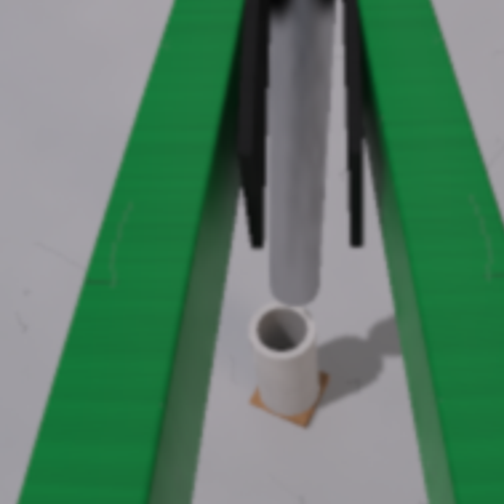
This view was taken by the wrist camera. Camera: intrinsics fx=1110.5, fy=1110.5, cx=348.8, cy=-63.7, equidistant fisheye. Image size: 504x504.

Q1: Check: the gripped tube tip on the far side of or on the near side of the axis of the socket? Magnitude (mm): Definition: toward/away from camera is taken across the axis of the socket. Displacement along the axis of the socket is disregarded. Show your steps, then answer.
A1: Tip at (294, 285), socket at (281, 329)
Gap along the axis ≈ 12.0 mm
Pushed straight in, it lands at (297, 317)
Its miss has a component of 10.9 px to the far side
Scale that way ≈ 4.59 px/mm
Offset = 10.9 / 4.59 = 2.4 mm
So: 2.4 mm to the far side
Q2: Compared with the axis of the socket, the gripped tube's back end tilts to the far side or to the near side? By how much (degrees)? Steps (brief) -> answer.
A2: If it were straight, the gripped tube would be seen about 30° from end-on
It's seen about 32° from end-on
Its back end leans 32 - 30 = 2° to the far side, so its tip points to the near side
So: 2° to the far side
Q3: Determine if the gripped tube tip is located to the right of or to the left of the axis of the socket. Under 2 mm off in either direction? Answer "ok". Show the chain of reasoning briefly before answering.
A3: Tip at (294, 285), socket at (281, 329)
Gap along the axis ≈ 12.0 mm
Pushed straight in, it lands at (297, 317)
Its miss has a component of 16.8 px right
Scale that way ≈ 5.31 px/mm
Offset = 16.8 / 5.31 = 3.2 mm
So: Right
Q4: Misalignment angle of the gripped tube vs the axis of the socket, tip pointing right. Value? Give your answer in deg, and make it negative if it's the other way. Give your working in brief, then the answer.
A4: Tip at (294, 285)
50 mm back along its center line: (299, 107)
If it were straight, that would be at (279, 113)
The difference has a component of 20.9 px right
At about 6.85 px/mm, that's 20.9 / 6.85 = 3.1 mm
Its back end leans asin(3.1 / 50) = 4° that way, so its tip points left
So: -4
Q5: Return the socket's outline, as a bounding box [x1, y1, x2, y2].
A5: [256, 307, 307, 351]
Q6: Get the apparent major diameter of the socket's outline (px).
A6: 51
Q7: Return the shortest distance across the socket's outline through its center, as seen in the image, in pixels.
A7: 44
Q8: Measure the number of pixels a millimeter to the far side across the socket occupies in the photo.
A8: 4.6
